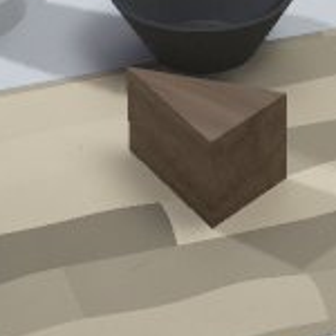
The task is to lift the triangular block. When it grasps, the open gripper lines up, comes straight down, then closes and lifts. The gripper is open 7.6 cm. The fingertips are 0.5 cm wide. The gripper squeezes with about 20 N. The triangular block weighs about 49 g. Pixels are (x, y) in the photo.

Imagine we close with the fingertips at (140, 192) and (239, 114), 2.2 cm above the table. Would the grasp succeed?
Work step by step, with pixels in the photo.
Way in: clear.
The fingers overlap it by 2.2 cm from their tips.
Width at the pads: 3.4 cm
Once gripped, the pads press on it about 20° from head-on.
Weight: about 49 g
Center of mass: (208, 142), 0.2 cm horizontally from the middle of where it's gripped
The pads can hold that.
Answer: Yes
